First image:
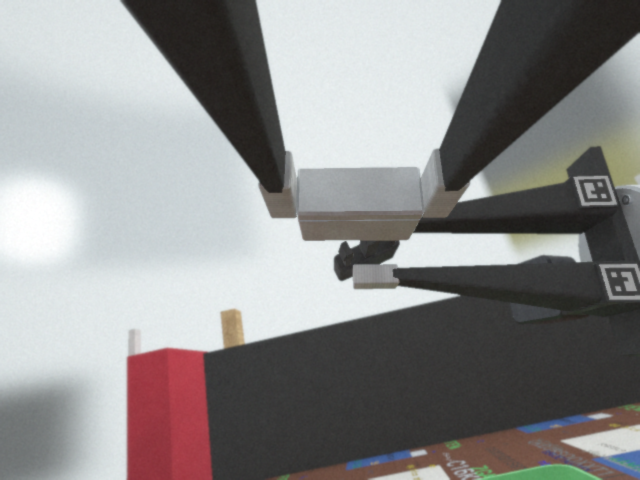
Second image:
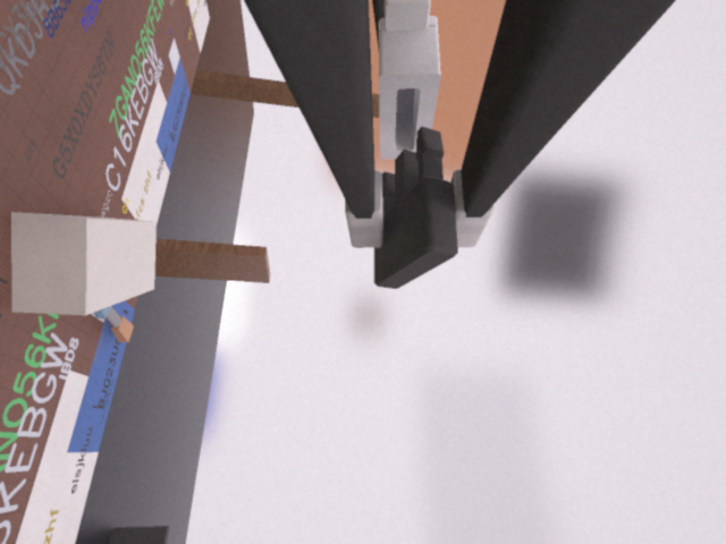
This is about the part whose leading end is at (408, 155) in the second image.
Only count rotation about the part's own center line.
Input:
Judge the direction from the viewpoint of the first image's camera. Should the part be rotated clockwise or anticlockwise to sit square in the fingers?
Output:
clockwise
